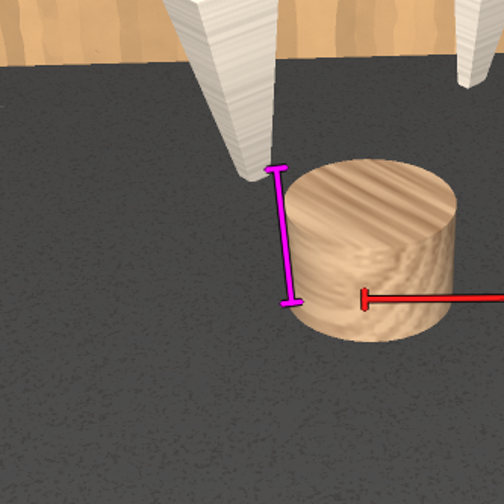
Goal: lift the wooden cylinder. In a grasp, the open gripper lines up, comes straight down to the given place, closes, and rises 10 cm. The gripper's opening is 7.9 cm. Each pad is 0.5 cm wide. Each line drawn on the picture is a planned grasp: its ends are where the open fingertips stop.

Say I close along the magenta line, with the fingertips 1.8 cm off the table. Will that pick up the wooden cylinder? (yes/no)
no
